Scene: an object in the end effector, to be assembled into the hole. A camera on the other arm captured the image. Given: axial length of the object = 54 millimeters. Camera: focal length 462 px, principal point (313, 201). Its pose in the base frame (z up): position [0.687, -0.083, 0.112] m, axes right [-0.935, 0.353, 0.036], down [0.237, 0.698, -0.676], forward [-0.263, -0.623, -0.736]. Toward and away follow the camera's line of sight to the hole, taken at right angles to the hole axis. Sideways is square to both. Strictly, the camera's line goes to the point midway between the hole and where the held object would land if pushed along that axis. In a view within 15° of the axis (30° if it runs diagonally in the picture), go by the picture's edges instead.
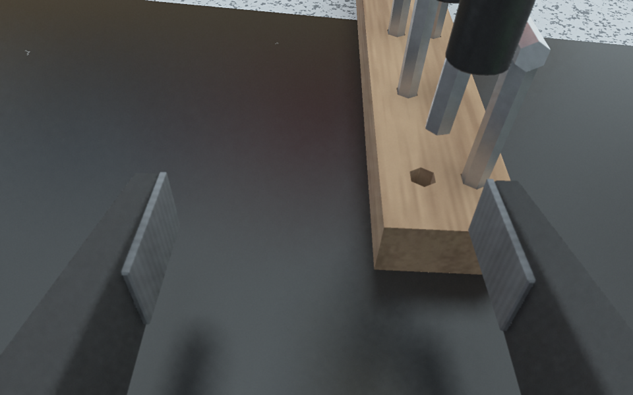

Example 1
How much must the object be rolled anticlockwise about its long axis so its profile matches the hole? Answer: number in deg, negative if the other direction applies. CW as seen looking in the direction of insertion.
13

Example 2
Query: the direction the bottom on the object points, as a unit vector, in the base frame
[0.05, 0.01, -1.00]

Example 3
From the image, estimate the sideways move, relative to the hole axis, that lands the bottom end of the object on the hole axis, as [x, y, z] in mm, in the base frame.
[1.6, 1.6, 0.0]

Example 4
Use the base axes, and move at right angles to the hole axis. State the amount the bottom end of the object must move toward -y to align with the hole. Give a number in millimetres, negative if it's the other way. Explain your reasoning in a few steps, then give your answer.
Move to the right ≈ -0.2 mm, along [-0.76, 0.65, 0.00]
Move further from the camera ≈ -2.3 mm, along [-0.65, -0.76, 0.00]
y: -0.2 × 0.65 + -2.3 × -0.76 = 1.6 mm
=> -1.6

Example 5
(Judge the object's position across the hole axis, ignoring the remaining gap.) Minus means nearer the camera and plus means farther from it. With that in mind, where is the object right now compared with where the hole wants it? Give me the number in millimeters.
+2.3 mm

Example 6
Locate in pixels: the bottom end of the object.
(437, 128)

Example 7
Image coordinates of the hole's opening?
(422, 177)

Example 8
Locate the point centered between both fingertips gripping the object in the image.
(462, 24)

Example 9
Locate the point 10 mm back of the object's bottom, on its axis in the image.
(447, 96)

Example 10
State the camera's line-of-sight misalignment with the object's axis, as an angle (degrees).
56°

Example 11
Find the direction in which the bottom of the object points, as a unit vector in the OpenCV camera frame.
[-0.07, 0.70, 0.71]

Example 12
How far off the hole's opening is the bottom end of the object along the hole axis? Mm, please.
16.1 mm

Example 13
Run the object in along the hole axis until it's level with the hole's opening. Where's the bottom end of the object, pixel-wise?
(424, 172)

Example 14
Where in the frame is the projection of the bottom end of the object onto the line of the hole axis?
(435, 133)

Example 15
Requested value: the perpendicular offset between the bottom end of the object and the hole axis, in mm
2.3 mm

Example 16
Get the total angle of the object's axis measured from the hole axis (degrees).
3°
